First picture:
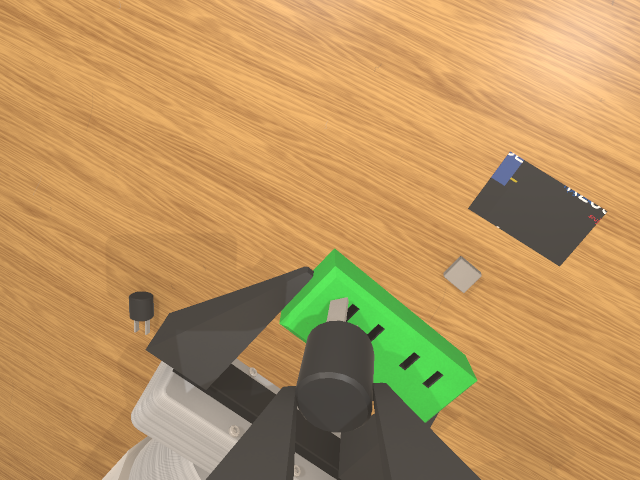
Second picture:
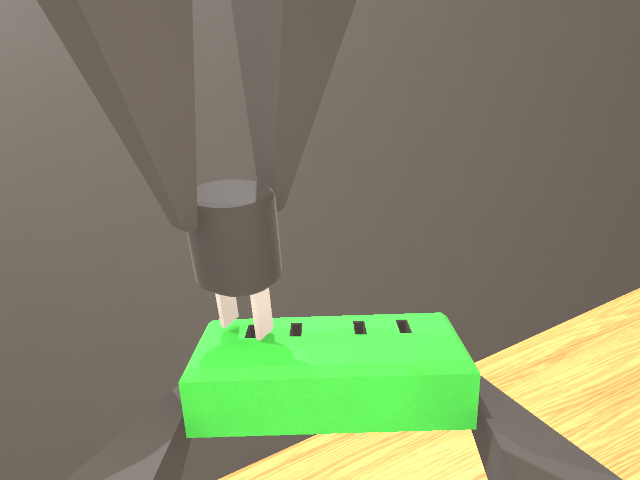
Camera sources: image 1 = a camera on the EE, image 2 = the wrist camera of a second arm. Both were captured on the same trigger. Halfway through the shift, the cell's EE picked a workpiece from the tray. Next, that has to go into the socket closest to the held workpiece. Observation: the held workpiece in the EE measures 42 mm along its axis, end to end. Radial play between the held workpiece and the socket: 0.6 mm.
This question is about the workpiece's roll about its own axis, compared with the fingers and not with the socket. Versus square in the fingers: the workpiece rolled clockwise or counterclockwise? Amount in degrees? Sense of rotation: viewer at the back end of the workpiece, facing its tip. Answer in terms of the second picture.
Counterclockwise, 16°

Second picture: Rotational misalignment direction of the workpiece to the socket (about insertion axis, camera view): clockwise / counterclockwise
clockwise

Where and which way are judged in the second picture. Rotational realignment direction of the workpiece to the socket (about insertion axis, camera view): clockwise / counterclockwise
counterclockwise

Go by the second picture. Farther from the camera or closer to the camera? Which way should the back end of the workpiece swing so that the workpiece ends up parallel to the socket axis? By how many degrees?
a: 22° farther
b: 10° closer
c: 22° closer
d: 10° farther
d

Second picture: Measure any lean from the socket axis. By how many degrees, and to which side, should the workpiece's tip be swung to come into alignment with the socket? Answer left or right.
2 degrees, left

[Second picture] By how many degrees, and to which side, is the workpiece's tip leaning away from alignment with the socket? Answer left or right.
2 degrees, right
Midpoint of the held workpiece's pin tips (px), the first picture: (345, 314)
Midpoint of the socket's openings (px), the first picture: (361, 323)
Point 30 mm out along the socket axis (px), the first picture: (368, 377)
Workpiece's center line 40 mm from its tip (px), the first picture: (333, 401)
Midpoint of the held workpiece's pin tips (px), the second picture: (247, 328)
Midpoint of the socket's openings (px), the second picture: (274, 330)
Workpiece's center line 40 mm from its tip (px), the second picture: (228, 199)
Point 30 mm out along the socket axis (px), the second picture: (267, 230)
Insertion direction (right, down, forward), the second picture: [0.04, 0.96, 0.29]
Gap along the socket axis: 1 mm
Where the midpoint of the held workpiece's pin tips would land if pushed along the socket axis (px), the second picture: (247, 331)
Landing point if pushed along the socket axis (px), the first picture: (344, 312)
